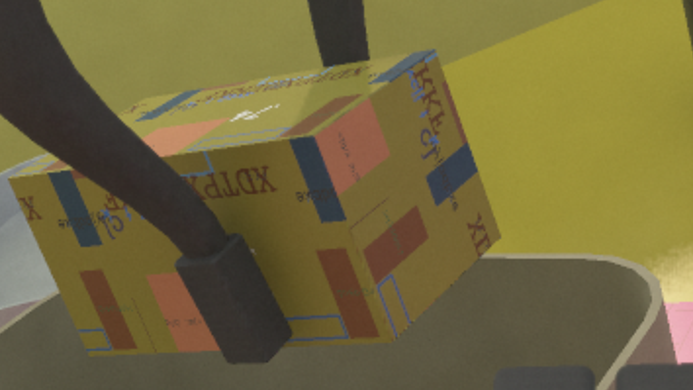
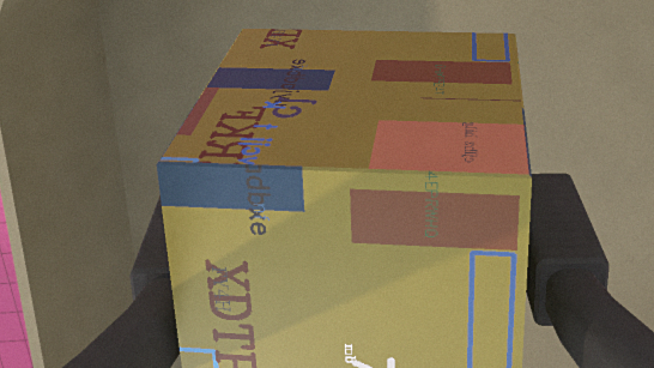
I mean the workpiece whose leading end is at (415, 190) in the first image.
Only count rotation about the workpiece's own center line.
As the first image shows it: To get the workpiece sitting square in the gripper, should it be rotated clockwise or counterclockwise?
Counterclockwise
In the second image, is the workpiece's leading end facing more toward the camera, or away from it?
Toward
